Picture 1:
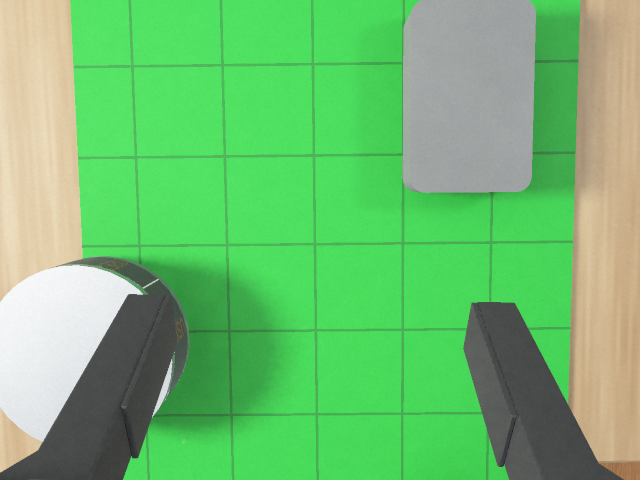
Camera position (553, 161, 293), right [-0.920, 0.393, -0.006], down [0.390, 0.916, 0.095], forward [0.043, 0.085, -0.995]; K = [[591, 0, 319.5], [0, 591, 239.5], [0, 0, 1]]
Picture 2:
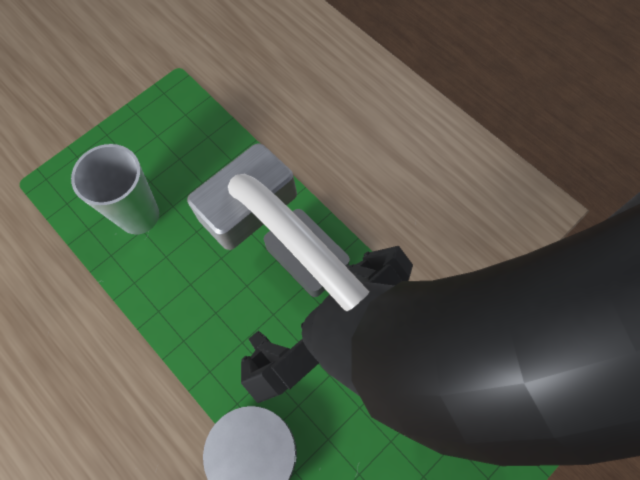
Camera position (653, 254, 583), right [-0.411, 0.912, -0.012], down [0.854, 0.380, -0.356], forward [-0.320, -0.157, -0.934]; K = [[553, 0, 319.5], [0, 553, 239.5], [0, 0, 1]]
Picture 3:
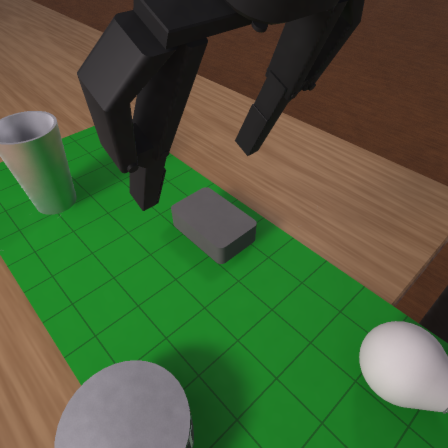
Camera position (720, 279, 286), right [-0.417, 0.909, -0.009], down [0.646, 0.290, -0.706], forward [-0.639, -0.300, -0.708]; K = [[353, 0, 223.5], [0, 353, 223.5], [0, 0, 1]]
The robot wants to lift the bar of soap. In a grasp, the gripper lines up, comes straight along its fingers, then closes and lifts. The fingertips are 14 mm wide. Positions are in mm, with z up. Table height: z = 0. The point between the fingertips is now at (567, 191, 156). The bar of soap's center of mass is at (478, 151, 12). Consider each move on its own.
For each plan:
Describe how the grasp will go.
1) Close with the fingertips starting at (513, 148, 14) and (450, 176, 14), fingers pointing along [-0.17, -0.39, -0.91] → It's held firmly, and lifts cleanly.
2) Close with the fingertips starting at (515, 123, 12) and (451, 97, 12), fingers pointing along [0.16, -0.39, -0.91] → It slips out as the fingers close.
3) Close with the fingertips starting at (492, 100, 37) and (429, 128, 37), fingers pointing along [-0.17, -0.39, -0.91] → The fingers miss it, and close on air.
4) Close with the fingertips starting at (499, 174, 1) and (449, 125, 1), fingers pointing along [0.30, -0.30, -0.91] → A finger hits the bar of soap on the way in.
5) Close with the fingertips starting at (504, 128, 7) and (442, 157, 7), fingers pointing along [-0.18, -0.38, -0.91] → It's held firmly, and lifts cleanly.
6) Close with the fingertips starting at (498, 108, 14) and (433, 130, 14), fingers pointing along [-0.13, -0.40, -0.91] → It's held firmly, and lifts cleanly.
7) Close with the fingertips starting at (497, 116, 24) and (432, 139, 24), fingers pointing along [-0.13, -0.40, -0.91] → It's held firmly, and lifts cleanly.
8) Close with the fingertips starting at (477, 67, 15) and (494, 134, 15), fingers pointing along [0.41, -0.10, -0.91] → A finger hits the bar of soap on the way in.
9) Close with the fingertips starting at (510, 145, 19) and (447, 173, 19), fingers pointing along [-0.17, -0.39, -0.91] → It's held firmly, and lifts cleanly.
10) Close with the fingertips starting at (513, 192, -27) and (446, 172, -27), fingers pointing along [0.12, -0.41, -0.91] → A finger hits the table on the way in.
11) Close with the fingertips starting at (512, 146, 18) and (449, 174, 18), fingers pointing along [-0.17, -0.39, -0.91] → It's held firmly, and lifts cleanly.
